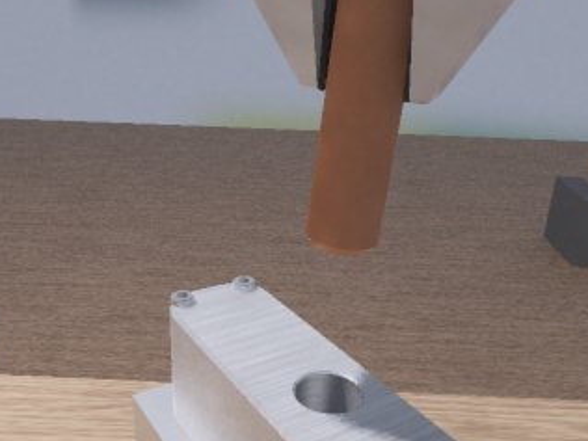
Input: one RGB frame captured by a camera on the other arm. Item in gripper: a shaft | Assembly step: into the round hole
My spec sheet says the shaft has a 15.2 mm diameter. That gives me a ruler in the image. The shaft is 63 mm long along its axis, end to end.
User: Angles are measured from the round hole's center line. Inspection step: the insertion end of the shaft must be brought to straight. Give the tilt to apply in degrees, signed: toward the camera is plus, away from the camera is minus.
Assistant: -3°

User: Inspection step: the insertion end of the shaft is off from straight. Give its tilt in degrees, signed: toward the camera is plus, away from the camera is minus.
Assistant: 3°

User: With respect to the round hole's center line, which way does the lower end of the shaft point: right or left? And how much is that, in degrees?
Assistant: left, 4°

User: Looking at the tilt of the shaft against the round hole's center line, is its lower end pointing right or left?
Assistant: left

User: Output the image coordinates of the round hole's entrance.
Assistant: [328, 391]

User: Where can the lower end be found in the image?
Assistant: [340, 245]

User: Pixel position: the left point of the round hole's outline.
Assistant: [294, 387]

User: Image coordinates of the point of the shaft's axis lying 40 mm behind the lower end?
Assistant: [372, 47]

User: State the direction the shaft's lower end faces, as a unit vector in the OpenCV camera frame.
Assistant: [-0.12, 0.93, 0.35]

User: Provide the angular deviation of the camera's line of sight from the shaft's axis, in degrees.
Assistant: 71°

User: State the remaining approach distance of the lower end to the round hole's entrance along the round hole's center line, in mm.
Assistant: 36.9 mm

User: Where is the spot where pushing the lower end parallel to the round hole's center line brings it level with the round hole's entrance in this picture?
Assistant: [329, 391]

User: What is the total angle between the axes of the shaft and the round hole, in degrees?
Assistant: 6°
